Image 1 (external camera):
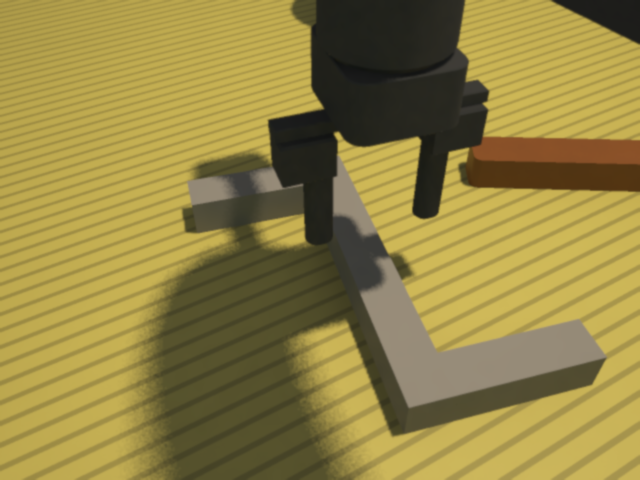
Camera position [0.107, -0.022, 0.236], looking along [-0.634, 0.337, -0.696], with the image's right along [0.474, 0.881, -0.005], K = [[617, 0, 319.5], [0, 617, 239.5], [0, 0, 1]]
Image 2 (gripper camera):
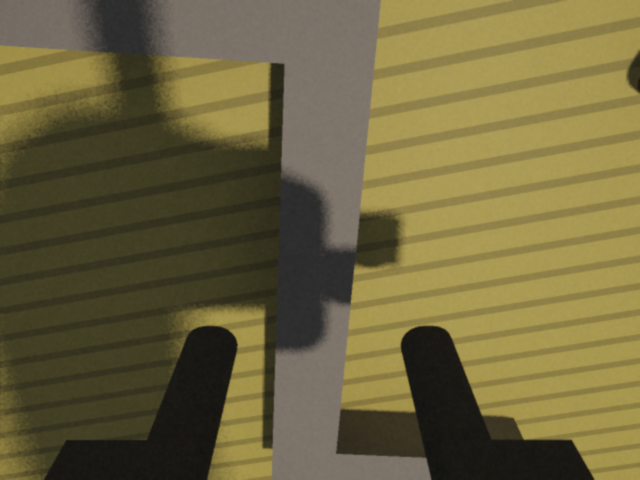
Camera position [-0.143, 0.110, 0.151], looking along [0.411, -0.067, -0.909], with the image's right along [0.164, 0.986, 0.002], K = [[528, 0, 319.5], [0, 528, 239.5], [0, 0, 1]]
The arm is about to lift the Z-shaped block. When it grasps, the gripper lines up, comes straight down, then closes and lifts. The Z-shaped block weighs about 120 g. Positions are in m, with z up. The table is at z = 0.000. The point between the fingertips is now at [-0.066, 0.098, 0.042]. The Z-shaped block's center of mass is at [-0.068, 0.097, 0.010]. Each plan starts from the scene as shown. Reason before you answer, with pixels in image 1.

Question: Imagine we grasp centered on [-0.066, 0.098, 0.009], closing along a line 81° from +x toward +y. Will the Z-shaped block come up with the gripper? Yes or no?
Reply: Open fingertips: [331, 284] and [406, 265]
Their height above the table: 0.009 m
Way in: clear.
The fingers overlap it by 0.012 m from their tips.
Width at the pads: 0.020 m
Once gripped, the pads press on it head-on.
Weight: about 120 g
Center of mass: [366, 271], 0.001 m horizontally from the middle of where it's gripped
The pads can hold that.
Answer: Yes

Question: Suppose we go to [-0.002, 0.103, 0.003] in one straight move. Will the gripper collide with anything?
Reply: Path of the gripper's tip: [372, 226] to [454, 373]
Height above the table: 0.042 m to 0.003 m
After 0.041 m, a finger hits the Z-shaped block at [372, 322].
Answer: Yes

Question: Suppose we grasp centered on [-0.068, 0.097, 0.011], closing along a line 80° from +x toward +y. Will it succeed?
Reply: Open fingertips: [328, 279] and [403, 261]
Their height above the table: 0.011 m
Way in: clear.
The fingers overlap it by 0.009 m from their tips.
Width at the pads: 0.020 m
Once gripped, the pads press on it head-on.
Weight: about 120 g
Center of mass: [366, 271], 0.001 m horizontally from the middle of where it's gripped
The pads can hold that.
Answer: Yes.

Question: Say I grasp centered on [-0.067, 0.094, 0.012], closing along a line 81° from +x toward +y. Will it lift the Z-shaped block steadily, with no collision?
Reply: Open fingertips: [324, 282] and [400, 262]
Their height above the table: 0.012 m
Way in: clear.
The fingers overlap it by 0.009 m from their tips.
Width at the pads: 0.020 m
Once gripped, the pads press on it head-on.
Weight: about 120 g
Center of mass: [366, 271], 0.002 m horizontally from the middle of where it's gripped
The pads can hold that.
Answer: Yes.
